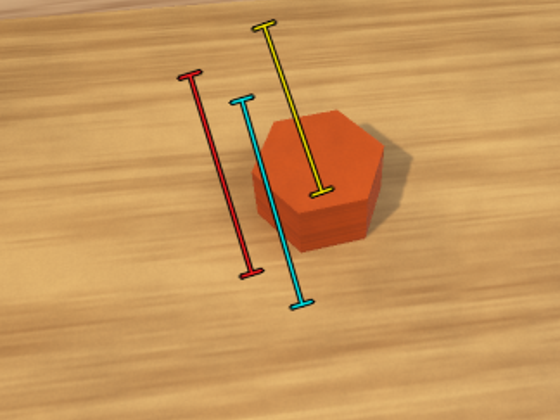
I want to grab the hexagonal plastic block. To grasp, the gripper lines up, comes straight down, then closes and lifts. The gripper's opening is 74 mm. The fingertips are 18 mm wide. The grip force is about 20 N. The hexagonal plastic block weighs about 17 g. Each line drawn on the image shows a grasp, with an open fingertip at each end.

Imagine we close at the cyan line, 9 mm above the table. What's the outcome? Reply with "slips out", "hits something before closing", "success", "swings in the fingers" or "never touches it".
success
